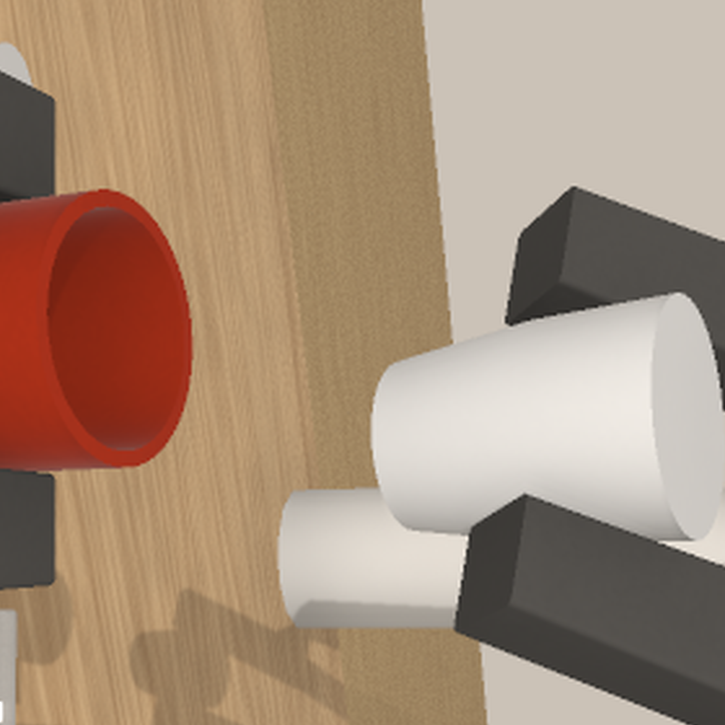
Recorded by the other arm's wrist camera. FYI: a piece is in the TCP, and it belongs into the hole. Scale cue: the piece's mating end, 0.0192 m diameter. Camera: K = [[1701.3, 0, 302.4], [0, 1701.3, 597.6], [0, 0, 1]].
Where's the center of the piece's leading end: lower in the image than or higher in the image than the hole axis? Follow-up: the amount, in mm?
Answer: 11.6 mm lower
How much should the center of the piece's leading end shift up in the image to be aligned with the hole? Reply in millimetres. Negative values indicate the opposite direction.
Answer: 11.6
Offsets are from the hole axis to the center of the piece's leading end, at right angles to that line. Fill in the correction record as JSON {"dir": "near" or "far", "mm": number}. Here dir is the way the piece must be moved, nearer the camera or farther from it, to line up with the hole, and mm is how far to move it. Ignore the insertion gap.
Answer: {"dir": "near", "mm": 20.1}
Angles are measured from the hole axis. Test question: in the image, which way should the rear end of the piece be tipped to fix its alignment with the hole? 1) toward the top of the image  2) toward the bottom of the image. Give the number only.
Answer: 2
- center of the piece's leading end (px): (410, 446)
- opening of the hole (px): (120, 329)
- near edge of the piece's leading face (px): (372, 451)
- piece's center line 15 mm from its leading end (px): (568, 429)
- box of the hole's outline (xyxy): [47, 207, 183, 450]
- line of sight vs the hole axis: 56 degrees
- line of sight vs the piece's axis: 65 degrees
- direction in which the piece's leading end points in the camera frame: [-0.87, 0.05, 0.49]
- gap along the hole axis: 16.7 mm
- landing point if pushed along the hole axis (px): (248, 453)
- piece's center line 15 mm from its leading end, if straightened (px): (570, 438)
